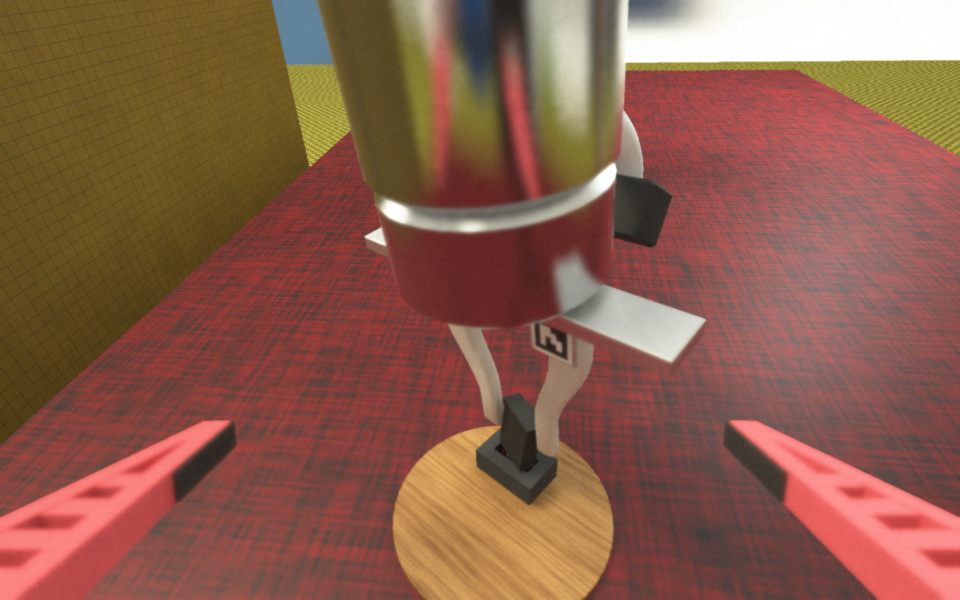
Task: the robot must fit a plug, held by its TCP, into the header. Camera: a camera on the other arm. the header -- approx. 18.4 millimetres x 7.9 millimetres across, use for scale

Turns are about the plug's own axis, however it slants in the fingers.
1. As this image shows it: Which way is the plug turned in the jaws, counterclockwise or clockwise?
Clockwise
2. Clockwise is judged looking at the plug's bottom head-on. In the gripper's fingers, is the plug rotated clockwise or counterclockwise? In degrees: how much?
Counterclockwise, 21°
